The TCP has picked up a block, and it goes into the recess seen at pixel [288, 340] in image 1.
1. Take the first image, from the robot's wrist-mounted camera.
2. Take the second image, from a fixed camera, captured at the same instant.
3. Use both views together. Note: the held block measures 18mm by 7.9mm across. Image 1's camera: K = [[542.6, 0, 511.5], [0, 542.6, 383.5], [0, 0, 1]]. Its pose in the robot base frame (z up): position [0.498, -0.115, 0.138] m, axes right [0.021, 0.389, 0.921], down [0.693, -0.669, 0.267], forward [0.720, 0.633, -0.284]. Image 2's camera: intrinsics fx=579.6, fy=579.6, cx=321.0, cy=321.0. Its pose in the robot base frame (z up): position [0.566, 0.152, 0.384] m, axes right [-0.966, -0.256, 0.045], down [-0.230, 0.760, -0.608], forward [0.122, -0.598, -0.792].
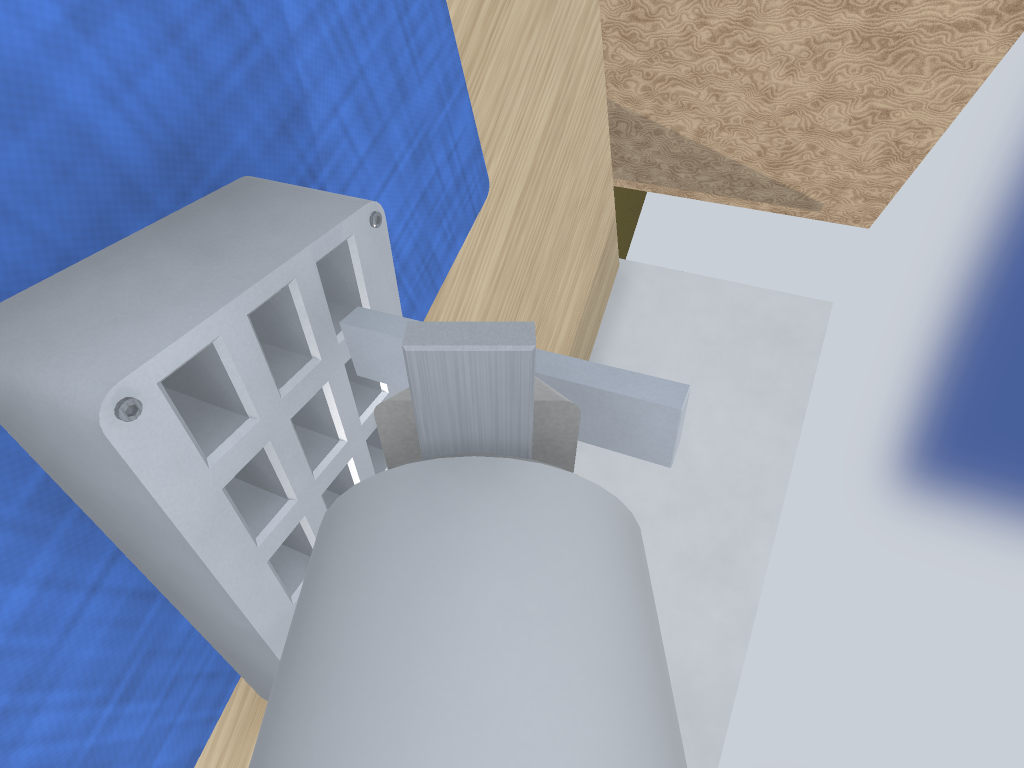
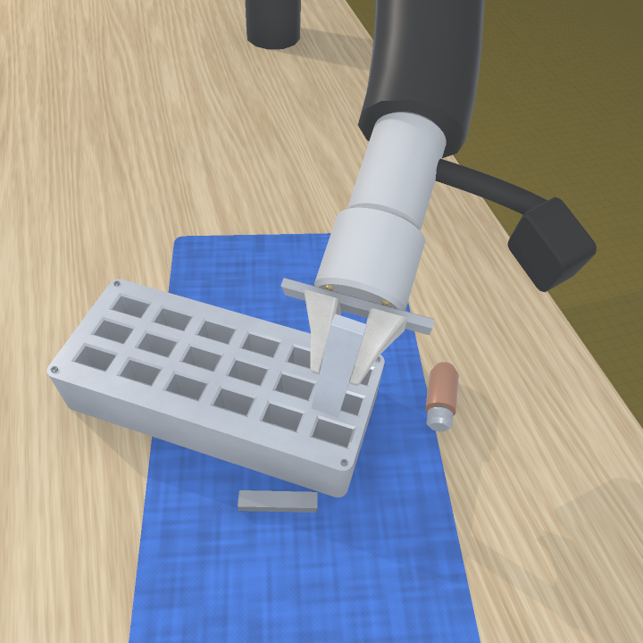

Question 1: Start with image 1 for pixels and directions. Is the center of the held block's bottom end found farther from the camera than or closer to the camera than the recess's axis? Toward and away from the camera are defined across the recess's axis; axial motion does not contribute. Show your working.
Image 1: tip at (356, 341), recess at (288, 340)
Image 2: tip at (326, 408), recess at (343, 400)
Let g be the gap along the axis, d the offset away from image 1's camera, and s the offset downward in image 1
s ≈ -4.8 mm
In image 1 it looks 16.6 mm out along the axis: 0.78 g + 0.63 d + 0.01 s = 16.6
In image 2 it looks -6.6 mm out along the axis: 0.5 g - 0.48 d + 0.72 s = -6.6
Solving: g = 8.7 mm, d = 15.6 mm
Answer: Farther
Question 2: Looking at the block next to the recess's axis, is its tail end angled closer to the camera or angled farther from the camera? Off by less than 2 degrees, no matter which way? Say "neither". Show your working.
If it were straight, the block would be seen about 57° from end-on
It's seen about 52° from end-on
Its tail end leans 57 - 52 = 5° closer to the camera, so its tip points farther from the camera
Answer: Closer
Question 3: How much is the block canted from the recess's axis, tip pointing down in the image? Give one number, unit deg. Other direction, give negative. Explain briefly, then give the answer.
Tip at (356, 341)
50 mm back along its center line: (521, 385)
If it were straight, that would be at (526, 390)
The difference has a component of 3.5 px up in the image
At about 4.09 px/mm, that's 3.5 / 4.09 = 0.9 mm
Its tail end leans asin(0.9 / 50) = 1° that way, so its tip points down in the image
Answer: 1
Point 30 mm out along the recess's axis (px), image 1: (390, 371)
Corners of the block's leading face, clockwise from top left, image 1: (338, 322), (357, 306), (373, 358), (356, 375)
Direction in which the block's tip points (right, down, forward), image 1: [-0.90, -0.24, 0.37]
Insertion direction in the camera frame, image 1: [-0.92, -0.27, 0.28]
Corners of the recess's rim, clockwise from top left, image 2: (329, 387), (363, 397), (357, 414), (323, 403)
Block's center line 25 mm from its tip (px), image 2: (331, 387)
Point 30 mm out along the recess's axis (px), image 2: (347, 376)
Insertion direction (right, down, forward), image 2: [-0.04, 0.61, 0.79]
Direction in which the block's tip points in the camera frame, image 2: [-0.13, 0.62, 0.77]
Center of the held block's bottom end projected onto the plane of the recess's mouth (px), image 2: (325, 414)
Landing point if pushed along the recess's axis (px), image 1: (330, 333)
